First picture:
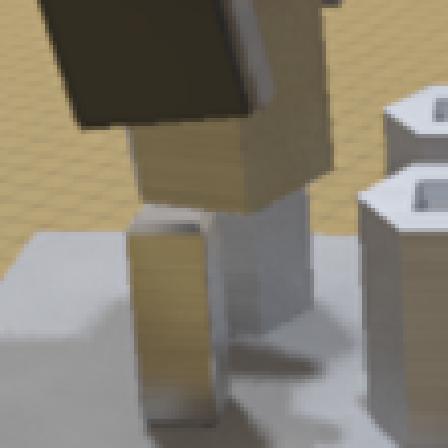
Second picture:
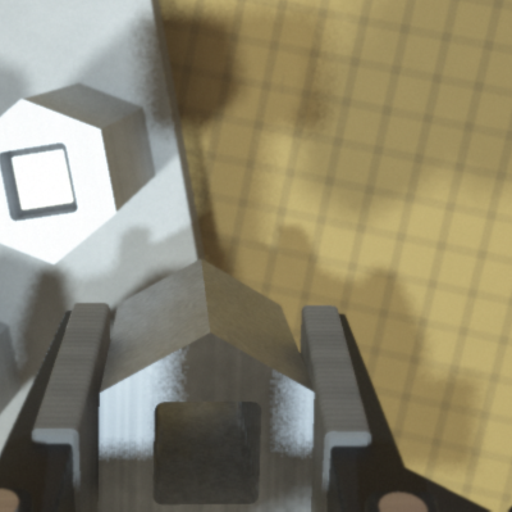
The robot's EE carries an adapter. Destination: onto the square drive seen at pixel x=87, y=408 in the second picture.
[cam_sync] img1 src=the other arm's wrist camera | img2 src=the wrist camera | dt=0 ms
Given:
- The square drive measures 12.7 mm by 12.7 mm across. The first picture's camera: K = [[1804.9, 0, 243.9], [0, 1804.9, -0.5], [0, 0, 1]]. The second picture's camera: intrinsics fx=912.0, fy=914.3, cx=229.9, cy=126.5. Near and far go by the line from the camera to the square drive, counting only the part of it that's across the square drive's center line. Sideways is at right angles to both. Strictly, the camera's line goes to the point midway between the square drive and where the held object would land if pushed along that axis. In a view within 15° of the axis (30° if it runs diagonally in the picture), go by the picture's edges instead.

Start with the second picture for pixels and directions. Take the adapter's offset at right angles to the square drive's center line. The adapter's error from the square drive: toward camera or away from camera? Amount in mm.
Toward camera, 28.5 mm.
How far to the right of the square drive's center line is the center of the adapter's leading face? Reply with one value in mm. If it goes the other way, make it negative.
12.4
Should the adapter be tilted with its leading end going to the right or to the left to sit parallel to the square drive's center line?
right
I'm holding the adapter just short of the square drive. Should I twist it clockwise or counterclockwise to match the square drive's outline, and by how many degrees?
Counterclockwise, 11 degrees.
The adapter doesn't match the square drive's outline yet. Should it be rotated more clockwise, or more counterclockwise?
It should be rotated more counterclockwise.
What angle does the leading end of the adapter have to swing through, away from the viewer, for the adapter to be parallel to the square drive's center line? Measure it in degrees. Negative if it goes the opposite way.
-6
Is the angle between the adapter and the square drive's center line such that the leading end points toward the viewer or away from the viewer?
away
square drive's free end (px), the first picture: (172,209)
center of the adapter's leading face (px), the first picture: (229,160)
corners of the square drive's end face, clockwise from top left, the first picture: (146,196), (211,197), (198,223), (131,222)
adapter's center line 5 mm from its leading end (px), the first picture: (226,128)
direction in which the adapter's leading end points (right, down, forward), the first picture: [0.09, 0.90, 0.43]
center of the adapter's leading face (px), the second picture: (198,349)
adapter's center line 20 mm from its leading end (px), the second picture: (202,397)
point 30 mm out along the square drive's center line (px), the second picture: (36,491)
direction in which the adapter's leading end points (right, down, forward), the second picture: [-0.06, -0.10, 0.99]
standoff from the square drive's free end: 18.3 mm
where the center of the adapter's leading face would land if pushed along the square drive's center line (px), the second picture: (213,312)
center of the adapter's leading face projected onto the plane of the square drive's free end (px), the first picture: (238,283)
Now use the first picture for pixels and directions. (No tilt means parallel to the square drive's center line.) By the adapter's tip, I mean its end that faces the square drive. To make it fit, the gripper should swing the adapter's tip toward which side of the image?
Left
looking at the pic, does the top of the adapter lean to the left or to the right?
left
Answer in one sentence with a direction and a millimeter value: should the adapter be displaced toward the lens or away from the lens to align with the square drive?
It should be displaced 29.8 mm away from the lens.
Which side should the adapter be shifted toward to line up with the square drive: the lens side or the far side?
the far side
